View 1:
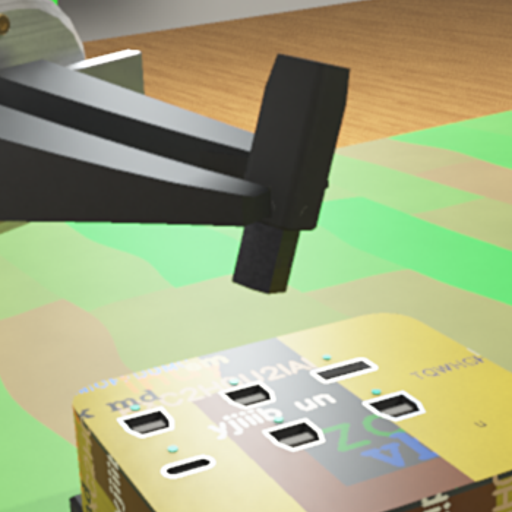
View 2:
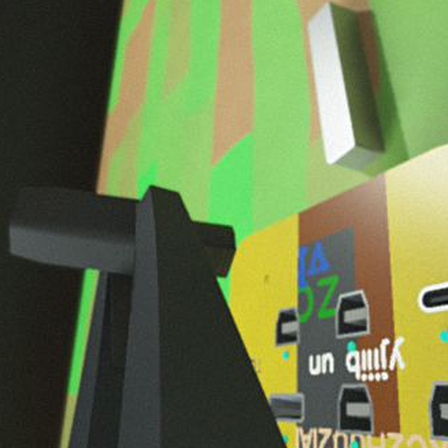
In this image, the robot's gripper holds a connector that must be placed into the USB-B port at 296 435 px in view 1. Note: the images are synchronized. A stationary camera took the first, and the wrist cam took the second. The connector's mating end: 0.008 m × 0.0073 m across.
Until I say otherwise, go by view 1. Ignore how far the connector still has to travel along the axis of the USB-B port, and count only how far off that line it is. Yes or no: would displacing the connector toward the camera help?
No

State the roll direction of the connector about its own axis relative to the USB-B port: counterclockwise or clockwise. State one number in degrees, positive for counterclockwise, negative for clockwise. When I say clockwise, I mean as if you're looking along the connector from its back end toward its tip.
25.0

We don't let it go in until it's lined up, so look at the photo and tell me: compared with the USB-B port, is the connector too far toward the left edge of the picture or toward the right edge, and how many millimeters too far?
Toward the left edge, 6 mm

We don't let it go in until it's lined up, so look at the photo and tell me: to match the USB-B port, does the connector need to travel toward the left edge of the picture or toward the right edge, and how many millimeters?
Toward the right edge, 6 mm

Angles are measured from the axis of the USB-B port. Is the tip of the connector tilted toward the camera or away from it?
toward

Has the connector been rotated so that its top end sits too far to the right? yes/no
yes

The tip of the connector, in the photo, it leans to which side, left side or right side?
left
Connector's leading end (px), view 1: [260, 287]
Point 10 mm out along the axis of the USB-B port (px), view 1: [294, 388]
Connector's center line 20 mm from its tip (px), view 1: [286, 177]
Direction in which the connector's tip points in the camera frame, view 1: [-0.20, 0.96, 0.17]
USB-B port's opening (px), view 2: [351, 314]
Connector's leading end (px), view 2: [231, 249]
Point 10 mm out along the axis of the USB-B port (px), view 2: [311, 304]
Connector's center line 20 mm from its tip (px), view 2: [124, 235]
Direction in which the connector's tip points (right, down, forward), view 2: [0.99, 0.13, -0.04]
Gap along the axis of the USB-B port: 34 mm
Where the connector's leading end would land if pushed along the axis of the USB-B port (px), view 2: [381, 288]
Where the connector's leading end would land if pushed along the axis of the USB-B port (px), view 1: [267, 456]

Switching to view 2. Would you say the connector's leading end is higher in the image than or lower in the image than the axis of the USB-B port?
Higher

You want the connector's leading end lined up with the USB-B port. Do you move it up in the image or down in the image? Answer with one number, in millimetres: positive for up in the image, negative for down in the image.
-7
